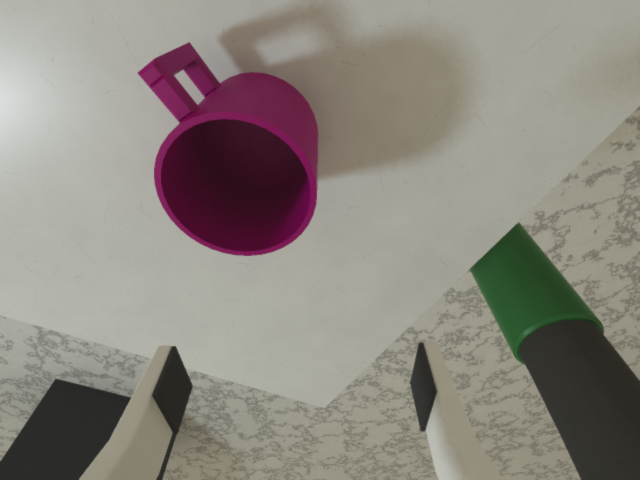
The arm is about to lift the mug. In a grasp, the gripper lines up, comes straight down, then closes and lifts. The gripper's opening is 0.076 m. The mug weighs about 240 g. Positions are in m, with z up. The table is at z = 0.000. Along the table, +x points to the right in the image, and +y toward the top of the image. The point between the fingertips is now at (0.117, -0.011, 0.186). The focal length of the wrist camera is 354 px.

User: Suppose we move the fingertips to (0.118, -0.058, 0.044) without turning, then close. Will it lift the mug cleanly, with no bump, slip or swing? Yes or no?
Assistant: No

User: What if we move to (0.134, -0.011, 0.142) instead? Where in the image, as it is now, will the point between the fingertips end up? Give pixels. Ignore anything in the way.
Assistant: (343, 275)

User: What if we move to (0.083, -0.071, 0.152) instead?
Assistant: (240, 376)
